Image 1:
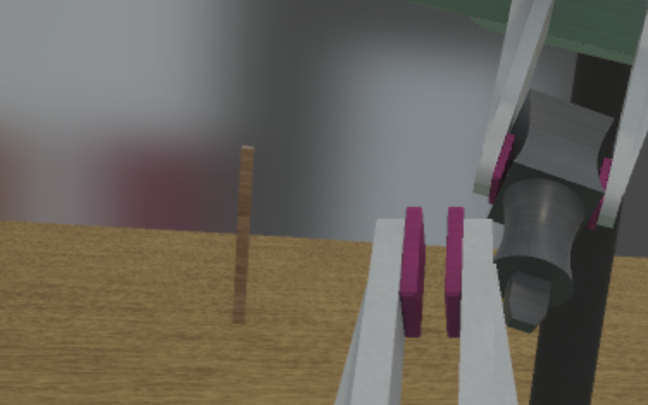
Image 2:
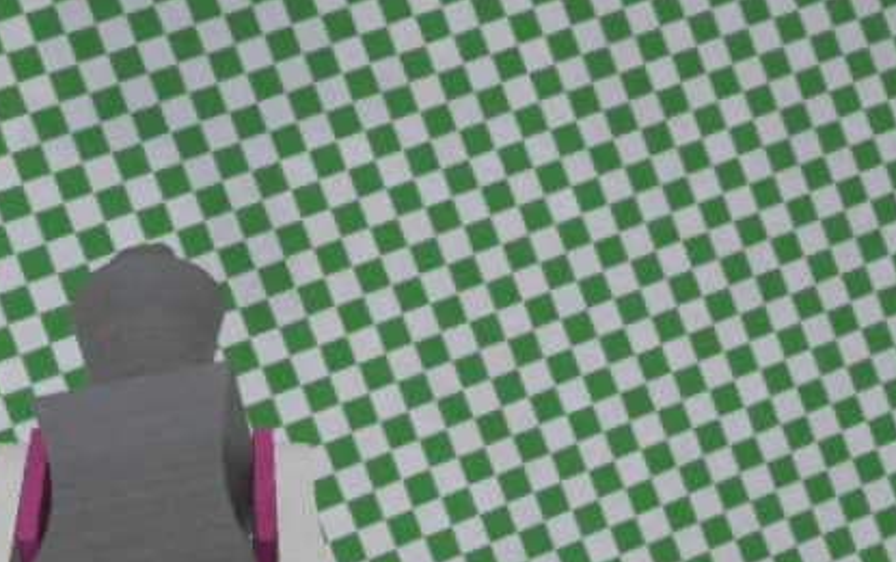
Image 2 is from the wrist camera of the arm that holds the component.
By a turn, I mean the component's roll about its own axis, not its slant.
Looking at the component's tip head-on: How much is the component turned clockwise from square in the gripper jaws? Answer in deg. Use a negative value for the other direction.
11
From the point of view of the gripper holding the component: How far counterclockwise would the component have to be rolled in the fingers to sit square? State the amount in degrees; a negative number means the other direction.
-11
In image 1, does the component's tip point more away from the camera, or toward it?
toward
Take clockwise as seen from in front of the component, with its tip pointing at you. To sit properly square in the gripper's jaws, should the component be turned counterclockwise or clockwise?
counterclockwise
